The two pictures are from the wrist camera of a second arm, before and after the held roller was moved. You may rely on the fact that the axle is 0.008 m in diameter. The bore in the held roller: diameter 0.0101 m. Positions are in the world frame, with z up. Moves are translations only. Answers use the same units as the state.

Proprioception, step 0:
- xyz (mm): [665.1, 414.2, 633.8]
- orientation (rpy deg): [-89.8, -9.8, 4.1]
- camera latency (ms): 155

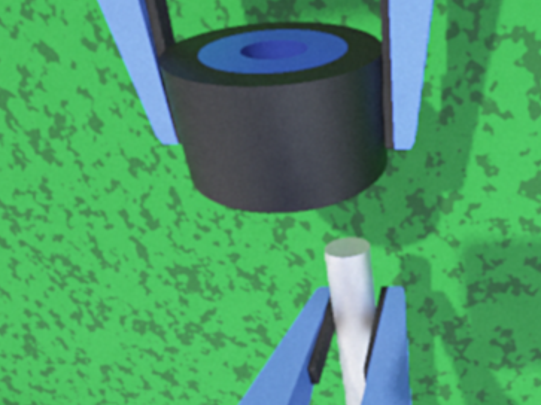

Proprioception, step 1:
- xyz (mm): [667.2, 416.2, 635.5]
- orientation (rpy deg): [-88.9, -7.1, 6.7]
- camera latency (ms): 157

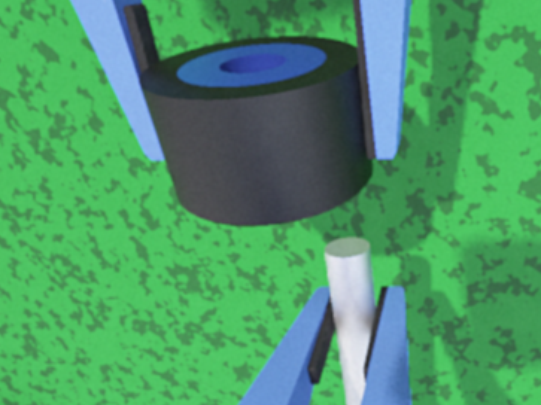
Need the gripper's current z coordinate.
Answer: 635.5
